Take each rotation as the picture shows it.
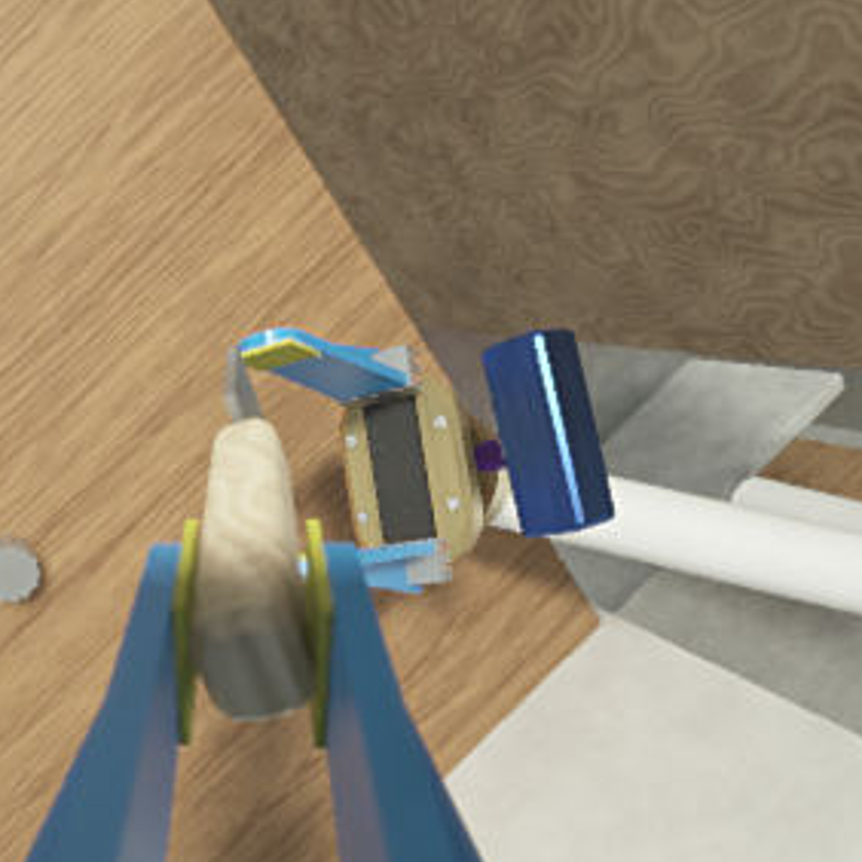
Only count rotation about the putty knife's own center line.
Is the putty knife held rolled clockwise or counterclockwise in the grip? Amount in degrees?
19 degrees counterclockwise
